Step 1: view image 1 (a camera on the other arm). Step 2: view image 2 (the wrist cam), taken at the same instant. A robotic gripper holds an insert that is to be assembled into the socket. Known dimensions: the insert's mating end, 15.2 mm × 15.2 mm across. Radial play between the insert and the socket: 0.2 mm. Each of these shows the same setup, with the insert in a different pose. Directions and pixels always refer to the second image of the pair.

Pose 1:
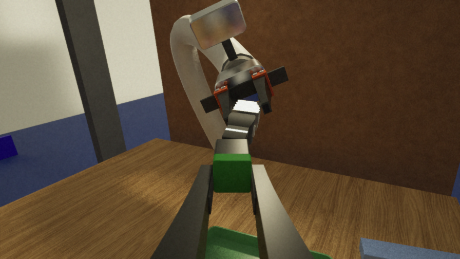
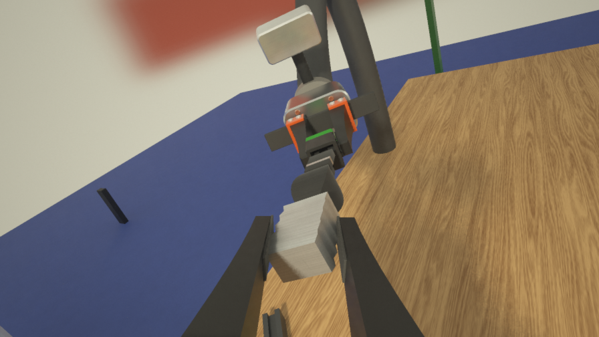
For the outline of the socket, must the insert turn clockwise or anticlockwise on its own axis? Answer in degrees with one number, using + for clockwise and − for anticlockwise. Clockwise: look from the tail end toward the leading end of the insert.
4.3
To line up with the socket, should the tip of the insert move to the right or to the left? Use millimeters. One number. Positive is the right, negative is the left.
0
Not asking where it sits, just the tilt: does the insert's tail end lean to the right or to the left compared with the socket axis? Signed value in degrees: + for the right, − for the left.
-10.7
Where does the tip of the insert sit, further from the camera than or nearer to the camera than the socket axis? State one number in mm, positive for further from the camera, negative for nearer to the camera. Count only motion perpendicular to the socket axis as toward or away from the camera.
0
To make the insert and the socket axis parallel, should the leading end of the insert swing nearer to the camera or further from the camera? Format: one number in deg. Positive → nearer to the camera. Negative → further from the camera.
-2.7

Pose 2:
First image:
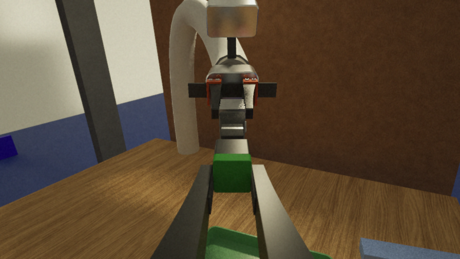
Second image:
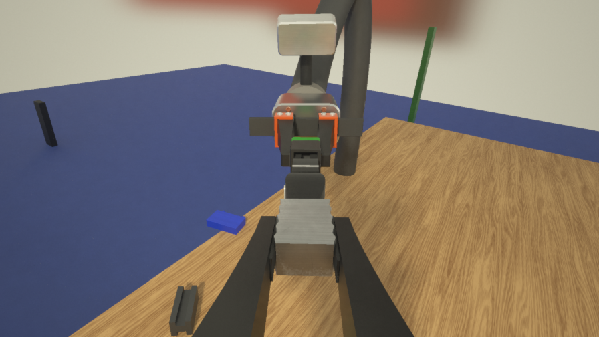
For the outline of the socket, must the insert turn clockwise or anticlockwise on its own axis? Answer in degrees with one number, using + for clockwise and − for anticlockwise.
0.0
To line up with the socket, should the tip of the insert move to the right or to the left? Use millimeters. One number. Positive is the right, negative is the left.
0
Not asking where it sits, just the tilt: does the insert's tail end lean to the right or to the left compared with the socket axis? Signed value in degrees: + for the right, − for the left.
0.0
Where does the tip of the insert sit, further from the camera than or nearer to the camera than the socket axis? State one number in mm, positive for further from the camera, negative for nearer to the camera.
0
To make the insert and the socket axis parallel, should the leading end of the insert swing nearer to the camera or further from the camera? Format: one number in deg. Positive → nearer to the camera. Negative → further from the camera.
0.0
